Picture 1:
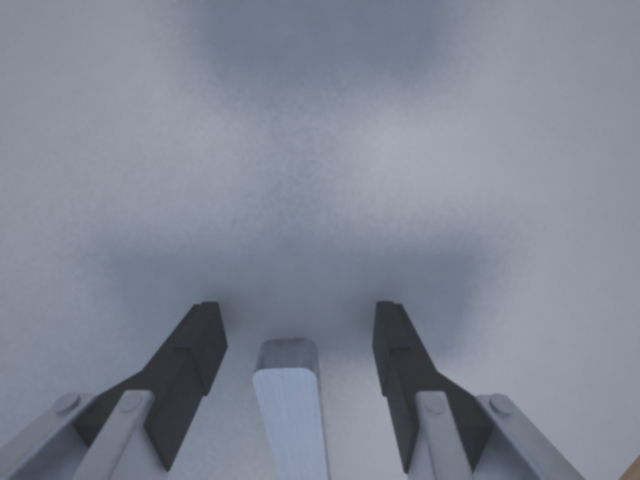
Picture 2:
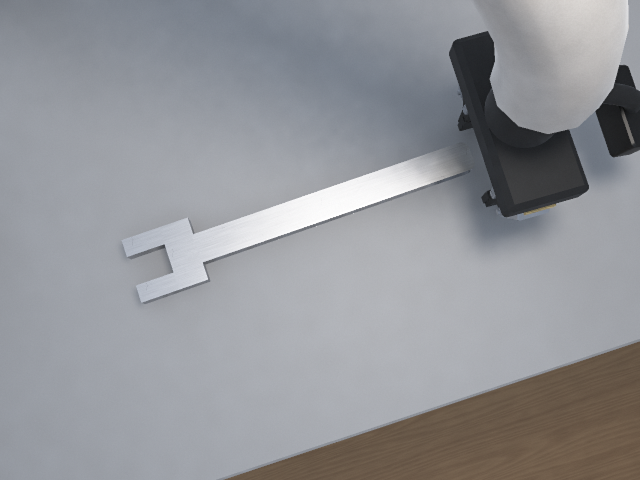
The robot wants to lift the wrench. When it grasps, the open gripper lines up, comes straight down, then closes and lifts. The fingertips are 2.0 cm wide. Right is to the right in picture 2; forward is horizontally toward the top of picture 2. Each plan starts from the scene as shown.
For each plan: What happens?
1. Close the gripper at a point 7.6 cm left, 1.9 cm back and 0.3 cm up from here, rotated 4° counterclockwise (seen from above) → It swings in the fingers, since they grip too far from its center of mass.
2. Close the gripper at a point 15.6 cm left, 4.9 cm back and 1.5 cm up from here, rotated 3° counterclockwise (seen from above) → The fingers miss it, and close on air.
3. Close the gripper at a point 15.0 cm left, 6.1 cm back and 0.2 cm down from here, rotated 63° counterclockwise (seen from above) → A finger hits the wrench on the way in.
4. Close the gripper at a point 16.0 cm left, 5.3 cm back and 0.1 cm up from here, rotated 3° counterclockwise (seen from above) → It's held firmly, and lifts cleanly.
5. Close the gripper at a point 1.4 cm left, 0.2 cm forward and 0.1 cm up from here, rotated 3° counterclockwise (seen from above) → It swings in the fingers, since they grip too far from its center of mass.
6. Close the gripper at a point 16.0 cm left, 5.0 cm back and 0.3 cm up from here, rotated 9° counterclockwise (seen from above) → It's held firmly, and lifts cleanly.
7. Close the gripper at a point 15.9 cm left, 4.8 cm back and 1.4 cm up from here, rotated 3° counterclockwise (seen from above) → The fingers miss it, and close on air.
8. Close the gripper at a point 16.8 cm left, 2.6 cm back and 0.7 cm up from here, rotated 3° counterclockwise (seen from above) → A finger hits the wrench on the way in.
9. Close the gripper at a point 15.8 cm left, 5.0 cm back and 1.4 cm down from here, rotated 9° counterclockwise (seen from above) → A finger hits the table on the way in.
